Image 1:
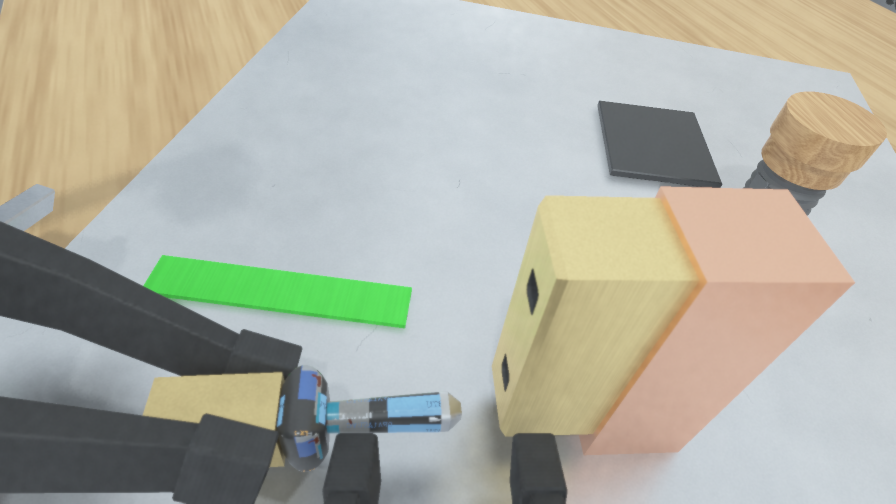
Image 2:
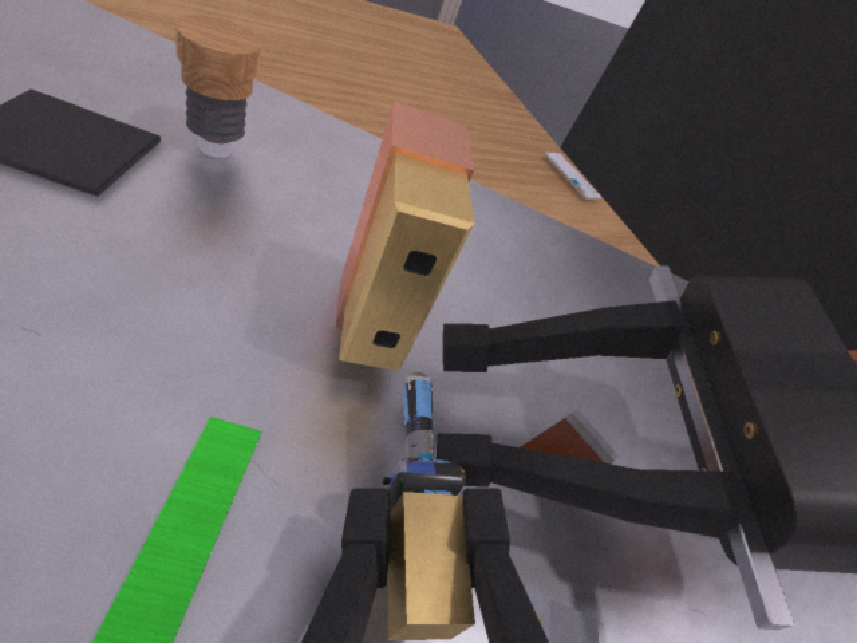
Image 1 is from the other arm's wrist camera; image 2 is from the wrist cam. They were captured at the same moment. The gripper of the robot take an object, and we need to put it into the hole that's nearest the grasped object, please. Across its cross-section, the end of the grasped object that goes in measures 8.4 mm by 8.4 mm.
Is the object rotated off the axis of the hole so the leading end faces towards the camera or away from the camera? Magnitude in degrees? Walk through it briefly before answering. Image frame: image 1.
Leading end at (460, 410)
50 mm back along its center line: (266, 420)
If it were straight, that would be at (267, 415)
The difference has a component of 0.7 px towards the camera
At about 0.87 px/mm, that's 0.7 / 0.87 = 0.8 mm
Its tail end leans asin(0.8 / 50) = 1° that way, so its leading end points away from the camera
Answer: 1 deg away
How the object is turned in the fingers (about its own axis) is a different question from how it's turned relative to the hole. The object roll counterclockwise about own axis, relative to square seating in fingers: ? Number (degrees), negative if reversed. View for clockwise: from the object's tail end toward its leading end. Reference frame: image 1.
-17
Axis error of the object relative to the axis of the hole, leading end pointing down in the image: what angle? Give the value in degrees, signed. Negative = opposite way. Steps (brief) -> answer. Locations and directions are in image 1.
Leading end at (460, 410)
50 mm back along its center line: (266, 420)
If it were straight, that would be at (267, 415)
The difference has a component of 5.4 px down in the image
At about 4.1 px/mm, that's 5.4 / 4.1 = 1.3 mm
Its tail end leans asin(1.3 / 50) = 1° that way, so its leading end points up in the image
Answer: -1
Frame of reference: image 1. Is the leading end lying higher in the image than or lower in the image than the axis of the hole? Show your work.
Leading end at (460, 410), hole at (505, 372)
Gap along the axis ≈ 13.7 mm
Pushed straight in, it lands at (511, 409)
Its miss has a component of 37.1 px down in the image
Scale that way ≈ 3.74 px/mm
Offset = 37.1 / 3.74 = 9.9 mm
Answer: lower
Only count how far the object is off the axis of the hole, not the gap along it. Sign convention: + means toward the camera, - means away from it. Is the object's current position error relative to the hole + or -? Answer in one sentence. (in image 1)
The error is +.
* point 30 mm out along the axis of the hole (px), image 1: (399, 374)
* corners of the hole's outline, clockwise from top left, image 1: (505, 350), (510, 379), (504, 394), (500, 366)
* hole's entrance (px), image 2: (386, 339)
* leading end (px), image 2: (416, 375)
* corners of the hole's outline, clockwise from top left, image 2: (377, 329), (401, 334), (394, 349), (371, 344)
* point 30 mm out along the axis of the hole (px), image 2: (383, 411)
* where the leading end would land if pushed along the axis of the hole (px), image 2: (416, 344)
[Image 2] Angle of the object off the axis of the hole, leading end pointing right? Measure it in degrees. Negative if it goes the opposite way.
-2
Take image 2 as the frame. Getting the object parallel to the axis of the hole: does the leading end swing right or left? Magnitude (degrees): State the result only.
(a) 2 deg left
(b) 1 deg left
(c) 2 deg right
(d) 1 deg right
c
